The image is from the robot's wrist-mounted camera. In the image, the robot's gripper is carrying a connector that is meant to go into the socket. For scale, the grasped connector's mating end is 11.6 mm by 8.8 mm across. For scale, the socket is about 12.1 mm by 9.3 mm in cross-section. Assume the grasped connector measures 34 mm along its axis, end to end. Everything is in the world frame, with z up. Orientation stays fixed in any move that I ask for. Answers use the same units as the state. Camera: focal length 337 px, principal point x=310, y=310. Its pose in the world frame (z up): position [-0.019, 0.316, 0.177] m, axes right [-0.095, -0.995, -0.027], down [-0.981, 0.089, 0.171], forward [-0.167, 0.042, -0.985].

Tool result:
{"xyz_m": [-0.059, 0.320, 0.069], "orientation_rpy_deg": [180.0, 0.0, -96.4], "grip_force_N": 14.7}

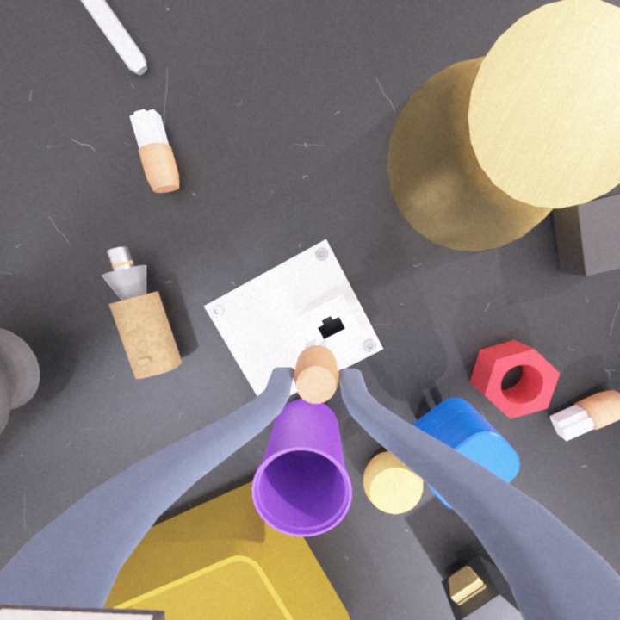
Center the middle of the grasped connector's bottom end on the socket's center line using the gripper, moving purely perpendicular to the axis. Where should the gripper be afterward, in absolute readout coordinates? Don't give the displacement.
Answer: [-0.056, 0.313, 0.069]
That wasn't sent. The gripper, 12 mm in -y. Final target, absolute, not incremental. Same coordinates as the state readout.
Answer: [-0.059, 0.308, 0.069]
